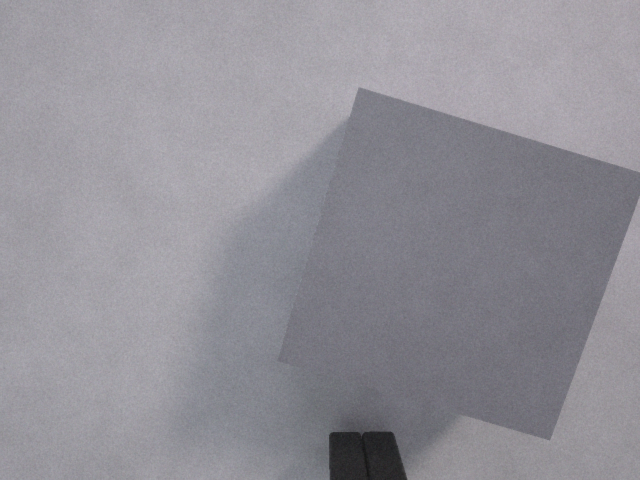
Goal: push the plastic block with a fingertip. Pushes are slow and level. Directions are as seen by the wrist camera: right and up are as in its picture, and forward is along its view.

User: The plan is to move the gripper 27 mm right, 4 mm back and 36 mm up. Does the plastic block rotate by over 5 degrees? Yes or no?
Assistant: Yes
